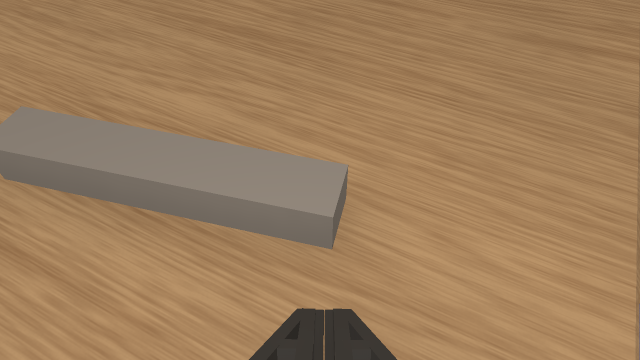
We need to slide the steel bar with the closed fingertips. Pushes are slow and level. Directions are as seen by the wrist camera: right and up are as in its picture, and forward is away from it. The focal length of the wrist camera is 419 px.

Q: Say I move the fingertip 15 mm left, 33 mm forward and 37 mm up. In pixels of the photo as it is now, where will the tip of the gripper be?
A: [278, 191]

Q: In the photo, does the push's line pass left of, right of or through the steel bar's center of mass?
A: Right of it

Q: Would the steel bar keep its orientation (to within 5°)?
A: No
